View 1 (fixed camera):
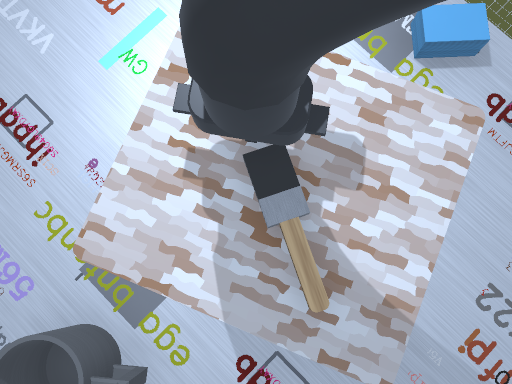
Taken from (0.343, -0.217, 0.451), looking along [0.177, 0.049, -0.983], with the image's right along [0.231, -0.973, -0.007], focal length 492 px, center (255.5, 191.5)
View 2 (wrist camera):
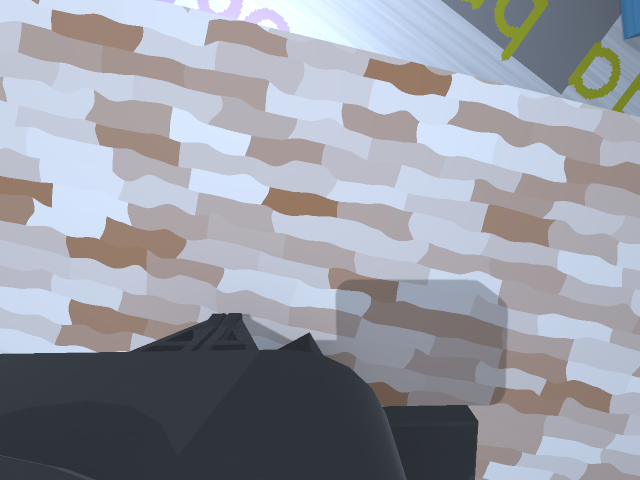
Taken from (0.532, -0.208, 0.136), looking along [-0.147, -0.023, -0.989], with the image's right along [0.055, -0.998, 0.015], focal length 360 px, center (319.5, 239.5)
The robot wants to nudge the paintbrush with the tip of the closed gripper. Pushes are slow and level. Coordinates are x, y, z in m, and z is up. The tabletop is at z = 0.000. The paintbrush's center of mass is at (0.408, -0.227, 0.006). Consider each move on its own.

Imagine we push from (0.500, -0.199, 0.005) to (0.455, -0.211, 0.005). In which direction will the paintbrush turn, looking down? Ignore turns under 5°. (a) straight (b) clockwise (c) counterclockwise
a

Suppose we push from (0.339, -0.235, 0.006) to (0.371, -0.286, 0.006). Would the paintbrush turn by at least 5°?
Yes.

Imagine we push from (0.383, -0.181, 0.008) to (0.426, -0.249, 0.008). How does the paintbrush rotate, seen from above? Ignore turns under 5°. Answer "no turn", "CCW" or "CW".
CW

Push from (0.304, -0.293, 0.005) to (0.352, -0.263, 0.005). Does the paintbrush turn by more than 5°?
No.

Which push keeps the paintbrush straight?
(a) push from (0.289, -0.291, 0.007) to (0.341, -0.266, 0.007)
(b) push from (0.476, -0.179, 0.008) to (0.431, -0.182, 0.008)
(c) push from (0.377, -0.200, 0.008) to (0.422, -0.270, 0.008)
(a)

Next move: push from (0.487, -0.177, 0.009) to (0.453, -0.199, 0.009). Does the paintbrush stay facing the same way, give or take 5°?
Yes.

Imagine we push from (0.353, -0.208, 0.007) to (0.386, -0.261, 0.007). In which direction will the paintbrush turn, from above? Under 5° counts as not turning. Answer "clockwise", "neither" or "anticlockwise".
anticlockwise

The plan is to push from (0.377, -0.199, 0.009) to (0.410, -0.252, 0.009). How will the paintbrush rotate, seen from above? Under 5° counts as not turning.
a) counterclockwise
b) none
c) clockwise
a

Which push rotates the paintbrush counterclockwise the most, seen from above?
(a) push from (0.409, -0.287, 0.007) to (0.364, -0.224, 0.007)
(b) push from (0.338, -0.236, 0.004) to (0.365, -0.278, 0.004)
(b)
